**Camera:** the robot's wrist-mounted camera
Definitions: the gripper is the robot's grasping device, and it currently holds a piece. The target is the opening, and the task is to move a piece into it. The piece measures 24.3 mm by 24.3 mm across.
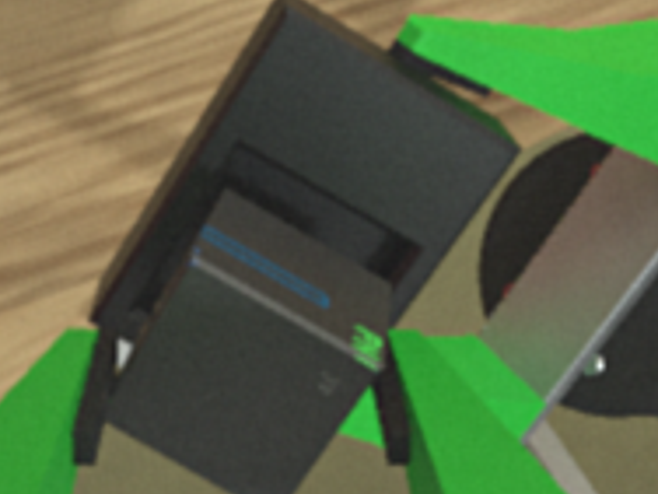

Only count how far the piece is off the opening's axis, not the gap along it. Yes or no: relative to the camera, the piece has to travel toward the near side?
No
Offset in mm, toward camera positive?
1 mm
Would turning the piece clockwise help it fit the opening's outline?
Yes.
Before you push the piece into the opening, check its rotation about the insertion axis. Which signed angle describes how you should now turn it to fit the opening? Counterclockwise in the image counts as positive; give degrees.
-2.2°
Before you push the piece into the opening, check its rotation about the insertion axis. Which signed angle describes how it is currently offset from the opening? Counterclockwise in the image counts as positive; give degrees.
+2.2°
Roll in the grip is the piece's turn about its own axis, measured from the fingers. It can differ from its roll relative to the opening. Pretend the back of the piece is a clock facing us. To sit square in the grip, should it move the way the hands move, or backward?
It should move backward, 28.7°.
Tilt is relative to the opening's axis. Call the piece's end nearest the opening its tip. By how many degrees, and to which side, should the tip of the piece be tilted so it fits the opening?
9.3° to the left
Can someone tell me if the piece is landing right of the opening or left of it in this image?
It's landing left of it.
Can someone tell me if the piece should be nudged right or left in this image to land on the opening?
It should be nudged right.
